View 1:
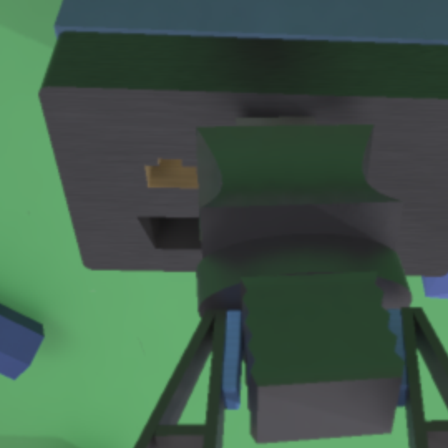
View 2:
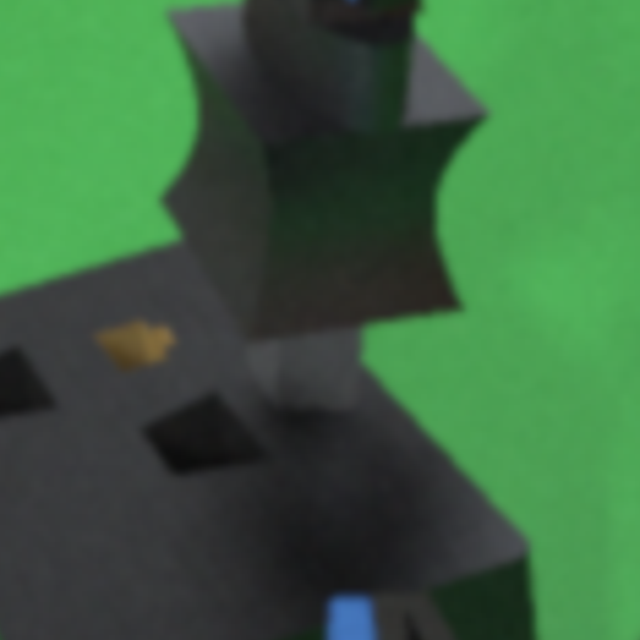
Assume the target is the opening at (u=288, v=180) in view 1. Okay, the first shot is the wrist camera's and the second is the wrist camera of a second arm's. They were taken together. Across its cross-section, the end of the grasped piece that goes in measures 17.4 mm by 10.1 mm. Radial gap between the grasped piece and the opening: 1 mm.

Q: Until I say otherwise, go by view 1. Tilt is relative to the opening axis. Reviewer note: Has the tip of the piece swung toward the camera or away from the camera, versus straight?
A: The tip has swung 9° away from the camera.

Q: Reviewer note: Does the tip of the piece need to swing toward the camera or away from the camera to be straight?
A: The tip needs to swing 9° toward the camera.

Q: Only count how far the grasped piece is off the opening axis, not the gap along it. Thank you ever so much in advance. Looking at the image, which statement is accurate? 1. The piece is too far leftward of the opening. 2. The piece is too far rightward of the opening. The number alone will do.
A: 1

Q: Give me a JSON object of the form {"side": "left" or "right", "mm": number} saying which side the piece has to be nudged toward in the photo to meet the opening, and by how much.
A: {"side": "right", "mm": 4}

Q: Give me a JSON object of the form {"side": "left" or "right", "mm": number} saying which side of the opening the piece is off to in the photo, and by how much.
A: {"side": "left", "mm": 4}

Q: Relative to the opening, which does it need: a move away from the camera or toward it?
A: away

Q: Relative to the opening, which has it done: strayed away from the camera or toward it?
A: toward

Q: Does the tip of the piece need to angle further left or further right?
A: Further right
